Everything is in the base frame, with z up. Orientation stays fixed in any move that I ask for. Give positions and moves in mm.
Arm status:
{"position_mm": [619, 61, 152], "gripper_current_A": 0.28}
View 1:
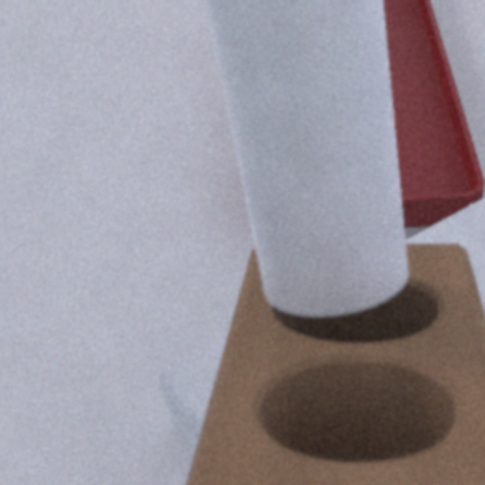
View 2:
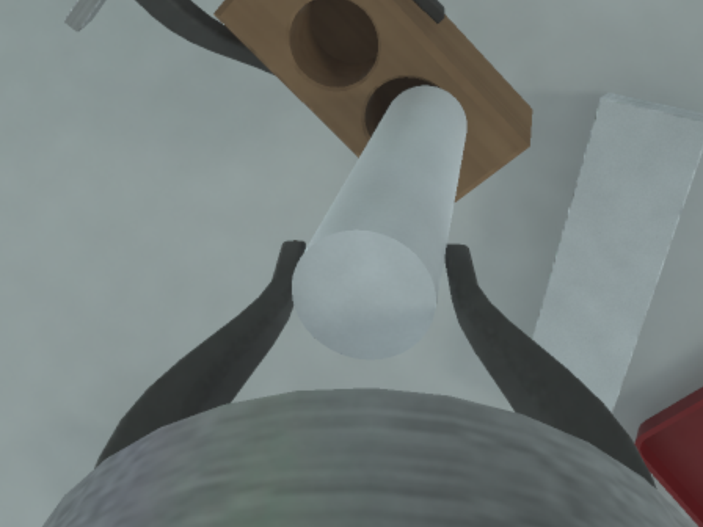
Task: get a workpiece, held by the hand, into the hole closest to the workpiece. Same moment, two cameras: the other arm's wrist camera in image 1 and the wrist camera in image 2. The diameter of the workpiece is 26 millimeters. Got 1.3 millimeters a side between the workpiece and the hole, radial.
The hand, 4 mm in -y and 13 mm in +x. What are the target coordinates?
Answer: [632, 57, 152]
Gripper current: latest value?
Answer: 0.28 A
